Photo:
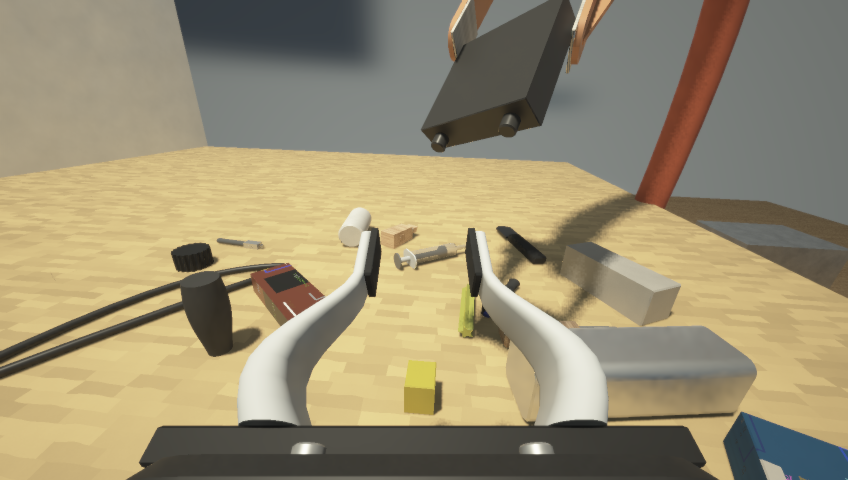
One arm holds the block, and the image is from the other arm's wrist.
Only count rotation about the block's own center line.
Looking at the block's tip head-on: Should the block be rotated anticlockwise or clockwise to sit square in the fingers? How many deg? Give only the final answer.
clockwise, 25°
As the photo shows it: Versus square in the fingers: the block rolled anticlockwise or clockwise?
anticlockwise
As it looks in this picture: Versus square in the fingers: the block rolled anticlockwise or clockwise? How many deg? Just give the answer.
anticlockwise, 25°
